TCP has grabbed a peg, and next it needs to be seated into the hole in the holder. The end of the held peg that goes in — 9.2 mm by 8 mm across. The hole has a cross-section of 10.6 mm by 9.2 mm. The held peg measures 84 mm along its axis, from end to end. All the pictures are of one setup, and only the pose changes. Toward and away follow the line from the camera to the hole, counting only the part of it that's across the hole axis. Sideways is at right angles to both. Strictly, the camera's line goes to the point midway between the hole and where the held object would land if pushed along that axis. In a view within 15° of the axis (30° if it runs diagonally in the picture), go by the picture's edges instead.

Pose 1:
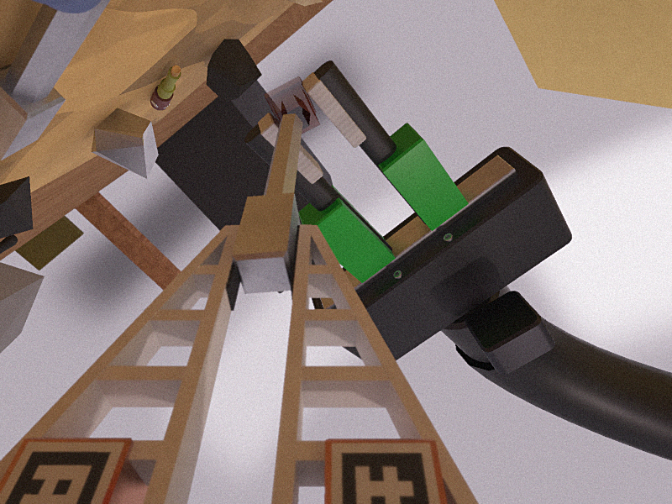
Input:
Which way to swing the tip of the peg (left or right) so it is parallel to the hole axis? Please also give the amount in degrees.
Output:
14 deg left
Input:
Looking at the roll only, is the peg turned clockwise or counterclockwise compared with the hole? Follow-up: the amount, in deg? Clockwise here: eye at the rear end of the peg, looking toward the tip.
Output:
17 deg clockwise
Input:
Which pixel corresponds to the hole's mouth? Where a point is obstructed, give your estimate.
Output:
(298, 119)

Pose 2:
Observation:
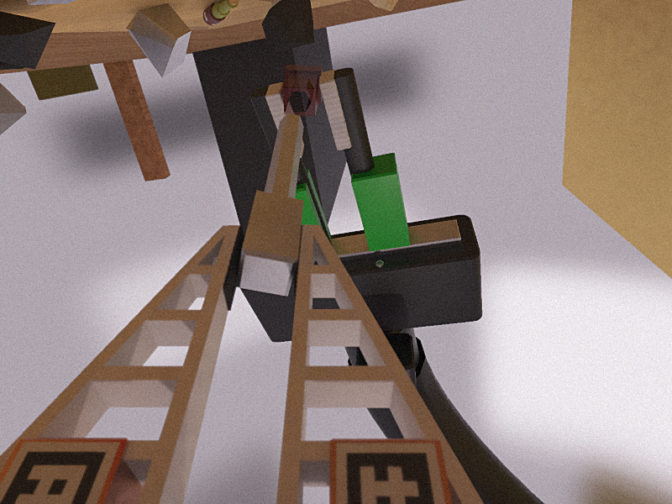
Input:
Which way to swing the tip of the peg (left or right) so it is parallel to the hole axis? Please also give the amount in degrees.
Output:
2 deg right
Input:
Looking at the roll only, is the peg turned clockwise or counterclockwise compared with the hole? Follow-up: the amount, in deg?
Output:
13 deg clockwise
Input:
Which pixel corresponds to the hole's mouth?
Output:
(299, 101)

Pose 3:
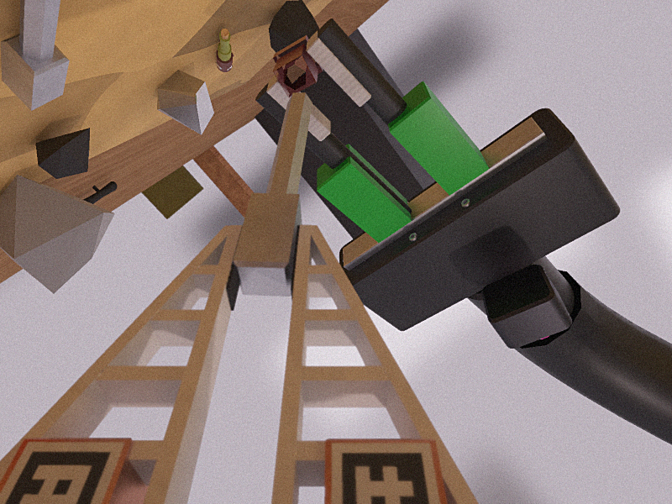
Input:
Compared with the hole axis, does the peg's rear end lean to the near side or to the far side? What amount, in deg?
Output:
9 deg to the far side
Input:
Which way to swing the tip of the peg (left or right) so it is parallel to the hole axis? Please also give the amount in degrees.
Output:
0 deg
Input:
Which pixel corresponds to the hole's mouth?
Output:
(294, 77)

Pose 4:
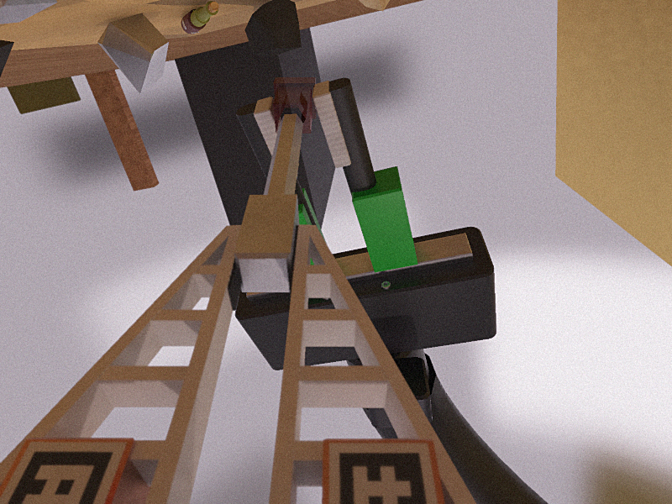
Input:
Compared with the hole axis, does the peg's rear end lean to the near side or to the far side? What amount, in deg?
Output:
0 deg
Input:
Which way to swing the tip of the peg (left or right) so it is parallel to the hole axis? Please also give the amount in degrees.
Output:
0 deg
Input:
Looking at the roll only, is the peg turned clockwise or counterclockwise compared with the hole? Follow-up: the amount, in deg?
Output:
0 deg
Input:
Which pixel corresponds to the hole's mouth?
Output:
(292, 119)

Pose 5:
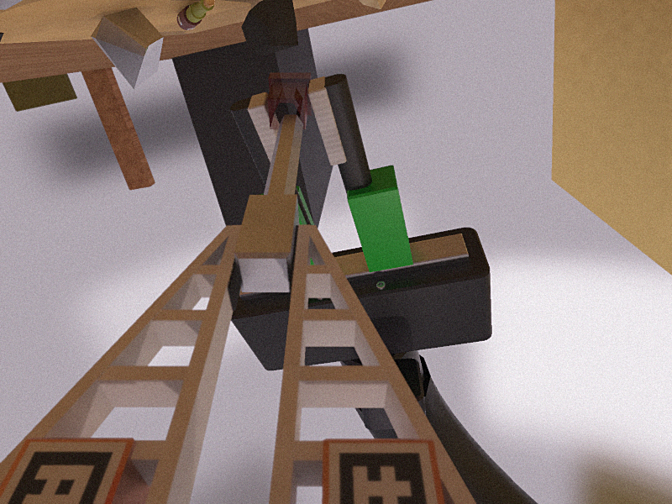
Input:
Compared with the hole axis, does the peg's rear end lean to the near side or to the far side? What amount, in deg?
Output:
0 deg
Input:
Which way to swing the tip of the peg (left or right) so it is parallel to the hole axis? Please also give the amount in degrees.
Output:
0 deg
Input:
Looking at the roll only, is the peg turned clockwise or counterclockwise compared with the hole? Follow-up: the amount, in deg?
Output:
1 deg counterclockwise
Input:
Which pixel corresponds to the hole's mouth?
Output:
(286, 114)

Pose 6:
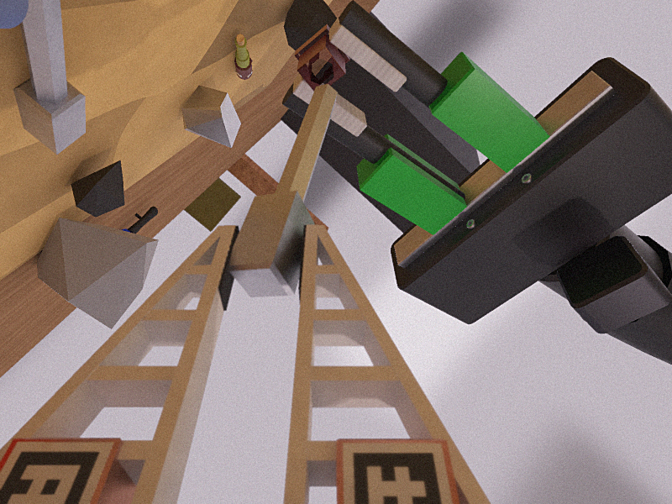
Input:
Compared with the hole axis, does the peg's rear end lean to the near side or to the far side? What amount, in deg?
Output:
11 deg to the far side
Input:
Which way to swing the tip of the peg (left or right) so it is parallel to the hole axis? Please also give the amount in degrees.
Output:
10 deg left
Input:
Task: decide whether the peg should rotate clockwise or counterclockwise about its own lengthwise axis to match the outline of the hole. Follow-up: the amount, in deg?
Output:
19 deg counterclockwise
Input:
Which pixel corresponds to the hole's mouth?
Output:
(321, 72)
